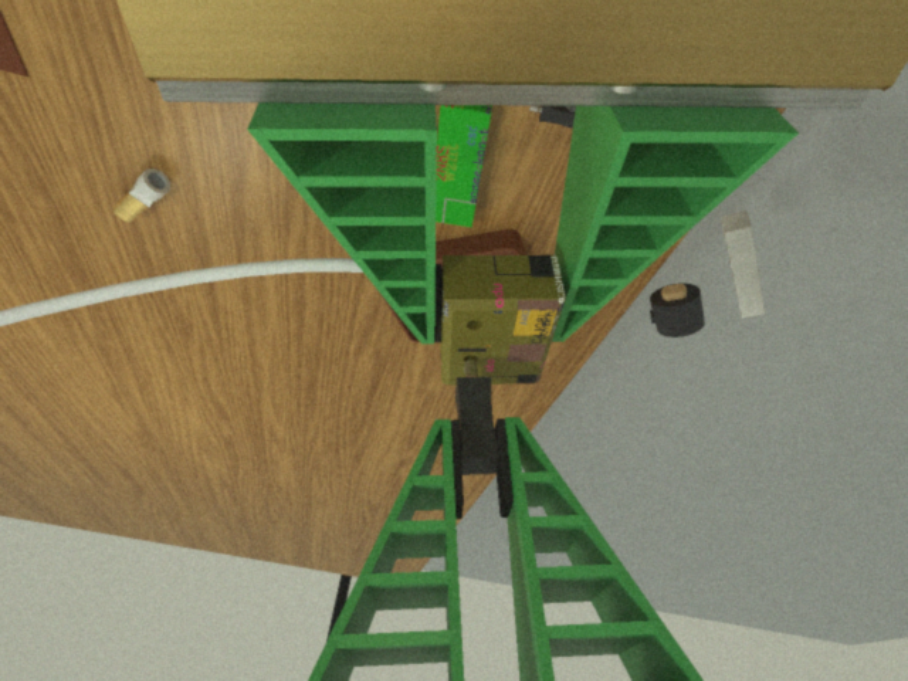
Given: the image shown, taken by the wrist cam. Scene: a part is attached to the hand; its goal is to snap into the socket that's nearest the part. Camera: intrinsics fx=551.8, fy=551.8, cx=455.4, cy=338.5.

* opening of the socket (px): (470, 359)
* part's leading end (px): (470, 363)
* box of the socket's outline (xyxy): [463, 355, 477, 363]
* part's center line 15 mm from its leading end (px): (474, 413)
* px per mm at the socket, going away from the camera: 2.0
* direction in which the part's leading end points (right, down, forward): [-0.05, -0.82, 0.57]
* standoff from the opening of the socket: 1 mm
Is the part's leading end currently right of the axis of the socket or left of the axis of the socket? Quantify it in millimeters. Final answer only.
0 mm
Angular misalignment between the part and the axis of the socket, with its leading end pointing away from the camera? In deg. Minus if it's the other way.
-0.1
